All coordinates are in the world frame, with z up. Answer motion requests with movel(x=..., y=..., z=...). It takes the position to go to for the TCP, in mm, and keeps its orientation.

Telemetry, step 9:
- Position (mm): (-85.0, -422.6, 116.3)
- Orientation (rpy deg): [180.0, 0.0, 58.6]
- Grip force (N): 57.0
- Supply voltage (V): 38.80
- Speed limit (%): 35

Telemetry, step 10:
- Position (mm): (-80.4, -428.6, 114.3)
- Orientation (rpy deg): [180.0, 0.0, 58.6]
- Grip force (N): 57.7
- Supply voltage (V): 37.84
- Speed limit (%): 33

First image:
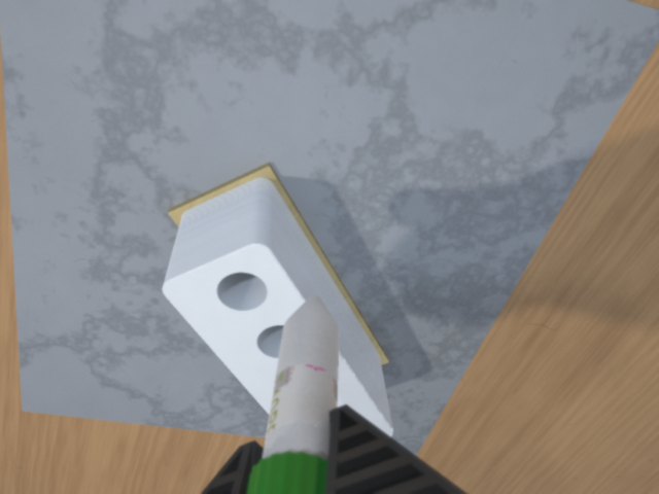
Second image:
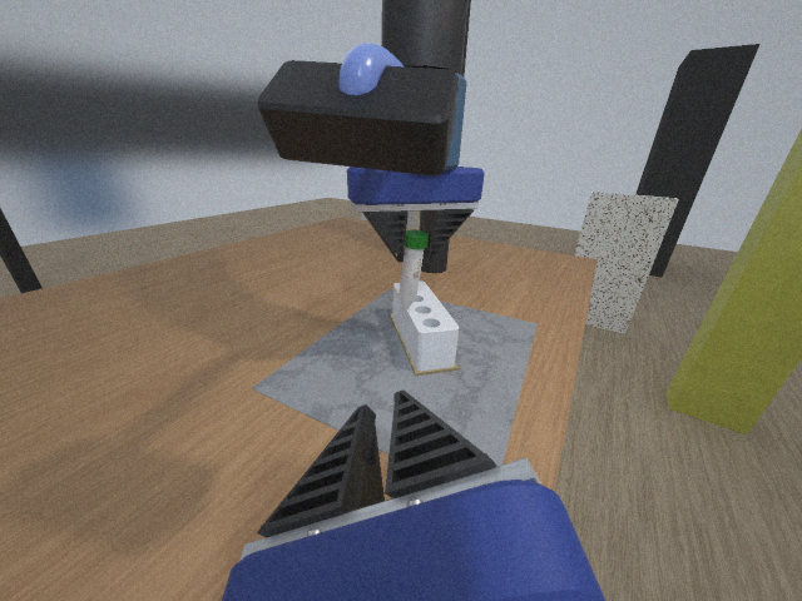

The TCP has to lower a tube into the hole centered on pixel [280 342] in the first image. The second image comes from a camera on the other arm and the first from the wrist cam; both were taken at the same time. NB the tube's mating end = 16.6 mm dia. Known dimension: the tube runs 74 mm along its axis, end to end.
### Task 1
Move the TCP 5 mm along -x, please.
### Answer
movel(x=-85.4, y=-428.6, z=114.3)
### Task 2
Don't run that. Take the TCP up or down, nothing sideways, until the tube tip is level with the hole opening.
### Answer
movel(x=-80.4, y=-428.6, z=97.8)
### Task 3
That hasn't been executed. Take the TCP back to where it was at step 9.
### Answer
movel(x=-85.0, y=-422.6, z=116.3)
